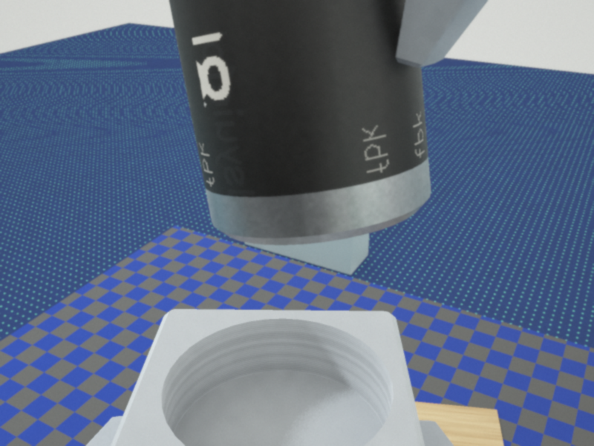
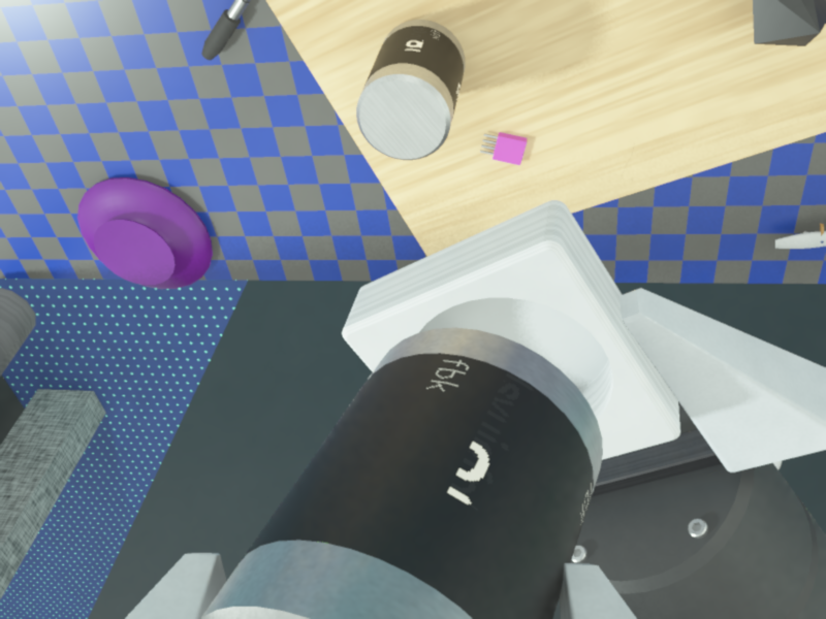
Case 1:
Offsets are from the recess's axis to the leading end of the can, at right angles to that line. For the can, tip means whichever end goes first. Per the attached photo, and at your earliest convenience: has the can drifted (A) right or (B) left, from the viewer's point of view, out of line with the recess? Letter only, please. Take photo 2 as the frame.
B

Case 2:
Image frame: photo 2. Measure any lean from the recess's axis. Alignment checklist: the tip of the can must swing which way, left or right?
left

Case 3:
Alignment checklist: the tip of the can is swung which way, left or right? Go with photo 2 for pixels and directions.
right

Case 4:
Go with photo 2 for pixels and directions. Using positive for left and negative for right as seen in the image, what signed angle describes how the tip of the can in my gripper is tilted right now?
-11.5°

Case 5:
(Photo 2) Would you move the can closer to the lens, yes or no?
No

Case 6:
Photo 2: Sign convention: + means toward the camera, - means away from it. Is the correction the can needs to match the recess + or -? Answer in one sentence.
The correction is -.

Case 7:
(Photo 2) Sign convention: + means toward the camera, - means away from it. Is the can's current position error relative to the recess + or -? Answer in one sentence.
The error is +.
